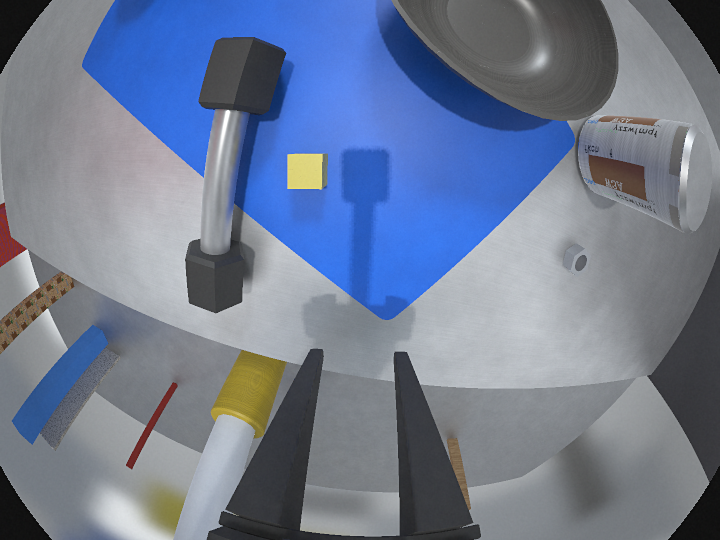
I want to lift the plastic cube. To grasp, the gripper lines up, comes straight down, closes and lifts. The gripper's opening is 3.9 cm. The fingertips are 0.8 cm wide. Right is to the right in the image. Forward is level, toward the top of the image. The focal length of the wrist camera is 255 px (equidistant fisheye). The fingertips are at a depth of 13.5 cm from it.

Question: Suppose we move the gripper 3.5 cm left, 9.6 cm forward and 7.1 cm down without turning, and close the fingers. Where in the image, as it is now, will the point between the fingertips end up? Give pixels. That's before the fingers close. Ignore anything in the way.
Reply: (308, 161)

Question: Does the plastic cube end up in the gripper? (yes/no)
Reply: yes

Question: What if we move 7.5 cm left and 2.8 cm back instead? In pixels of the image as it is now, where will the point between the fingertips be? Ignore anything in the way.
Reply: (246, 374)

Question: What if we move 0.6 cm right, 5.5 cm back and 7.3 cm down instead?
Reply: (368, 339)

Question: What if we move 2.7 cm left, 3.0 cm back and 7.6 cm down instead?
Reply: (330, 313)

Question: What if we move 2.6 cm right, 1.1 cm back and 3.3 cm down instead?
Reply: (398, 331)
